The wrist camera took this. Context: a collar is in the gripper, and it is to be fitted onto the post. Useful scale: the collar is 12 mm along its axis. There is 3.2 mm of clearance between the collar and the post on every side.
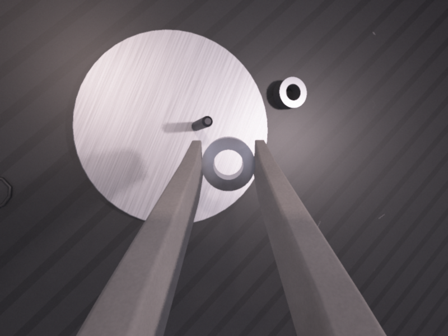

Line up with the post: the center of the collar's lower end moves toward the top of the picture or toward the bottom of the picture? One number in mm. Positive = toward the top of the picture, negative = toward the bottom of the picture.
23.1
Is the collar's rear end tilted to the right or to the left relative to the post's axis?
Left
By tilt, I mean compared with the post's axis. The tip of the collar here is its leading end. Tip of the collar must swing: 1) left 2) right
1
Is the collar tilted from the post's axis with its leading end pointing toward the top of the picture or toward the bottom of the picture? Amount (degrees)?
Up, 6.1°
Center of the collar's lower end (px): [228, 161]
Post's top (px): [207, 121]
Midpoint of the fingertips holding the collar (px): [228, 158]
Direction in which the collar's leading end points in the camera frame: [0.01, -0.16, 0.99]
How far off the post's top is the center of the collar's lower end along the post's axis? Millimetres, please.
Can't tell exactly when looking along the axis: probably 26 to 45 mm. A side view would settle it.
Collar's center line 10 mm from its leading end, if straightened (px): [235, 161]
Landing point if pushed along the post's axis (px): [208, 159]
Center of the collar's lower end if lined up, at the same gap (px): [228, 112]
